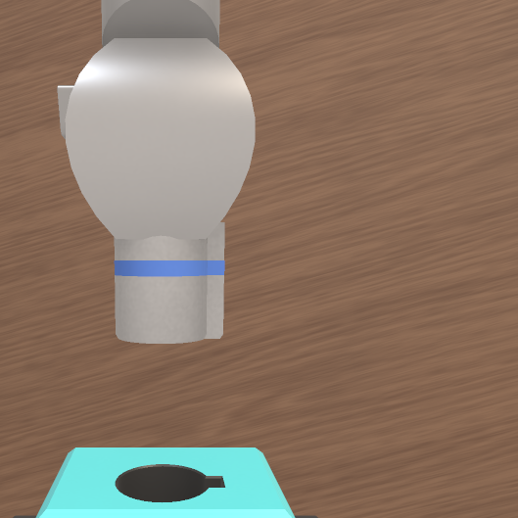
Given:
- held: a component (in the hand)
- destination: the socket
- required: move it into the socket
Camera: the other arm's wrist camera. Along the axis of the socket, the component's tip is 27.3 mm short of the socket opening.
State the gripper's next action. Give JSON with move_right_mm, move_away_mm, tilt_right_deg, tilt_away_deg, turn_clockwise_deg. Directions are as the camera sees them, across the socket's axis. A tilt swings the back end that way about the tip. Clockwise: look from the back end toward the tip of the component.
{"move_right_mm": 0.2, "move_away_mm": 0.0, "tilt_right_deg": 0, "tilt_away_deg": 0, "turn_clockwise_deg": 0}
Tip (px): (161, 337)
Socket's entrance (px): (162, 481)
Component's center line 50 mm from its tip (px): (160, 41)
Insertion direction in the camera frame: [0.00, 0.99, 0.14]
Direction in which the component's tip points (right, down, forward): [0.00, 0.99, 0.14]
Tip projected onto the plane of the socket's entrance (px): (161, 481)
